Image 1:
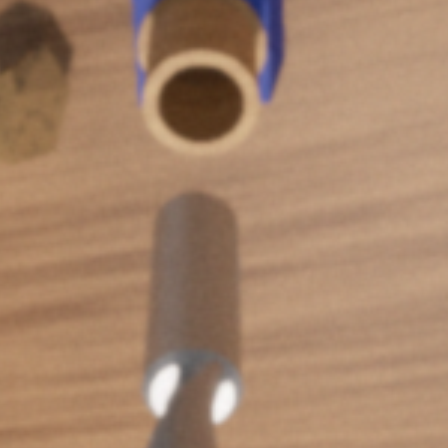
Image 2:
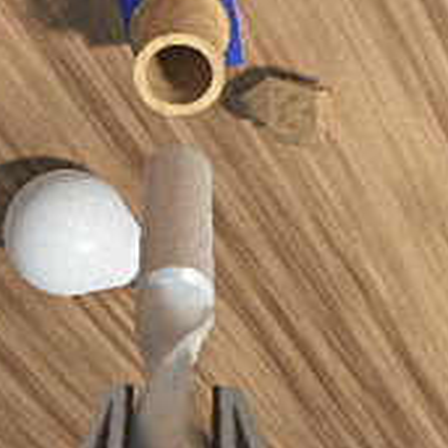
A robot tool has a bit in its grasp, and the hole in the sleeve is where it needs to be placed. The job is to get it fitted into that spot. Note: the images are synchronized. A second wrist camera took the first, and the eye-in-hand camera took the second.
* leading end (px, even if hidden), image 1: (196, 224)
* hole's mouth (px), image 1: (200, 104)
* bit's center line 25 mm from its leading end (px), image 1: (194, 318)
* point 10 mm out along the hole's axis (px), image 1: (200, 130)
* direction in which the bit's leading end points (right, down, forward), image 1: [0.02, -0.44, 0.90]
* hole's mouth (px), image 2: (178, 75)
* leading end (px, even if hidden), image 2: (177, 170)
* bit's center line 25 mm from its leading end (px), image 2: (175, 243)
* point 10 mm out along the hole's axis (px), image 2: (178, 95)
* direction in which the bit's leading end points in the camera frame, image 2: [0.01, -0.45, 0.89]
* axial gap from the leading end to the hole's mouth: 41.2 mm
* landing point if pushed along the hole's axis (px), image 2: (178, 76)
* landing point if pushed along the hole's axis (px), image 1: (199, 103)
